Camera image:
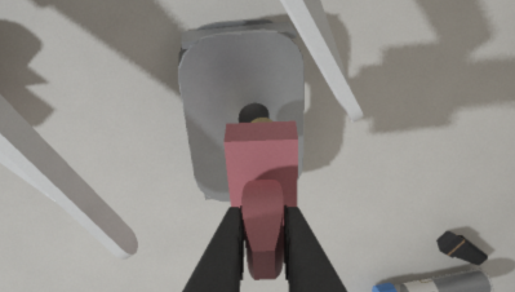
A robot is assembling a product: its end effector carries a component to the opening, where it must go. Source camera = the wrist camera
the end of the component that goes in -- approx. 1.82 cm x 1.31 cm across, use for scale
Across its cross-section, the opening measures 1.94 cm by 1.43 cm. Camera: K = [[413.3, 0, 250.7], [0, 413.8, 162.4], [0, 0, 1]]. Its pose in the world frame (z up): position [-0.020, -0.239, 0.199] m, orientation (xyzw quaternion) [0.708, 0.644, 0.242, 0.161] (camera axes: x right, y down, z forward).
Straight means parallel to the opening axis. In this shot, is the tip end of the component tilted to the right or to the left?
It's tilted to the right.

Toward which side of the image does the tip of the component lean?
Right

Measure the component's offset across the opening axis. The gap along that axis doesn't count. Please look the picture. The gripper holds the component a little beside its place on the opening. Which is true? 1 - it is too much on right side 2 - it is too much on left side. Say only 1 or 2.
1

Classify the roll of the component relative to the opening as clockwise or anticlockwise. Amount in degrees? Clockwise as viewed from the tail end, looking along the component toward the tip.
0°

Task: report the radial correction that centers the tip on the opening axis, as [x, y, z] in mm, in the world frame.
[-0.4, -2.0, 0.0]

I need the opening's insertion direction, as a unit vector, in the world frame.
[0.00, 0.00, -1.00]

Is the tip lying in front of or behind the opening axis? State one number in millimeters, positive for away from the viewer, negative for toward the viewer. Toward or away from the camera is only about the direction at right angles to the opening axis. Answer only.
0.9

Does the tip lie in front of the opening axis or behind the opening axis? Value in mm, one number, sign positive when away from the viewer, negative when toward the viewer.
0.9

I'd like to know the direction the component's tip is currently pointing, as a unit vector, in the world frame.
[-0.03, 0.16, -0.99]

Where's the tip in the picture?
x=262, y=135

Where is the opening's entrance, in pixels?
x=254, y=122

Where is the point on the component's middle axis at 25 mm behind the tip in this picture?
x=263, y=169

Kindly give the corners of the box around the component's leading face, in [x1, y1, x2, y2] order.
[248, 117, 277, 151]

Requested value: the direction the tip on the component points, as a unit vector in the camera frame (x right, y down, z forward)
[0.02, -0.58, 0.81]

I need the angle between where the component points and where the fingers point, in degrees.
0°

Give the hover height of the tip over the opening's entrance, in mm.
11.4 mm

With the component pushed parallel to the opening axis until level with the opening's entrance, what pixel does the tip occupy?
x=258, y=122

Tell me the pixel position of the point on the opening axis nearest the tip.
x=258, y=134

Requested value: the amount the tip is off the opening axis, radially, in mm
2.1 mm
